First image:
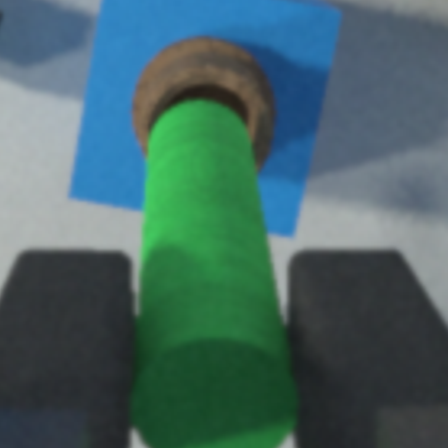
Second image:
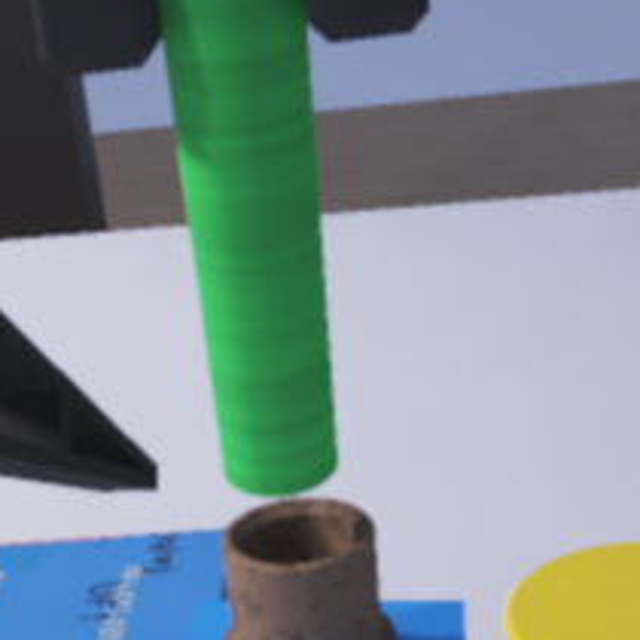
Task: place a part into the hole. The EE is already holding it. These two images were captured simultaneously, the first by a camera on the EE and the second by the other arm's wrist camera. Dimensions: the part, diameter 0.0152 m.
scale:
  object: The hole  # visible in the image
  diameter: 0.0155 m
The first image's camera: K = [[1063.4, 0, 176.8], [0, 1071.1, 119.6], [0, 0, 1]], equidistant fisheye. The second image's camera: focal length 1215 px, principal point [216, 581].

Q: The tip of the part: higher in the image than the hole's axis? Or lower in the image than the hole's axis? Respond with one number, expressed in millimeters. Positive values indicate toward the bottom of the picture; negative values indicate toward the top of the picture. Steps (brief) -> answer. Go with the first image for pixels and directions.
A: Leading end at [199, 150], hole at [206, 133]
Gap along the axis ≈ 10.1 mm
Pushed straight in, it lands at [198, 136]
Its miss has a component of 3.0 px toward the bottom of the picture
Scale that way ≈ 6.29 px/mm
Offset = 3.0 / 6.29 = 0.5 mm
Answer: 0.5
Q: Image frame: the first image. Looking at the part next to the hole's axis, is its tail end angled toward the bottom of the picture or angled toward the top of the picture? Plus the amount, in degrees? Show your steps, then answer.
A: Leading end at [199, 150]
50 mm back along its center line: [209, 318]
If it were straight, that would be at [209, 257]
The difference has a component of 62.6 px toward the bottom of the picture
At about 9.16 px/mm, that's 62.6 / 9.16 = 6.8 mm
Its tail end leans asin(6.8 / 50) = 8° that way, so its leading end points toward the top of the picture
Answer: 8 degrees down
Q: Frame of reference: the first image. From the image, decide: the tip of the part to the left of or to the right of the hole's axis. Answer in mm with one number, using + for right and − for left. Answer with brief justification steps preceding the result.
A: Leading end at [199, 150], hole at [206, 133]
Gap along the axis ≈ 10.1 mm
Pushed straight in, it lands at [198, 136]
Its miss has a component of 8.4 px left
Scale that way ≈ 6.37 px/mm
Offset = 8.4 / 6.37 = 1.3 mm
Answer: -1.3
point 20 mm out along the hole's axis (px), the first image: [210, 162]
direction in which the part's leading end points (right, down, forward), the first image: [0.00, -0.32, 0.95]
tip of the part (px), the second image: [280, 464]
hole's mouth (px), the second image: [297, 530]
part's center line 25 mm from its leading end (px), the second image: [261, 286]
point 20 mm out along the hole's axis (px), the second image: [283, 391]
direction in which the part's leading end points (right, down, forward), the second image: [0.12, 0.79, 0.61]
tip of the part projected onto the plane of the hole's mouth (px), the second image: [287, 533]
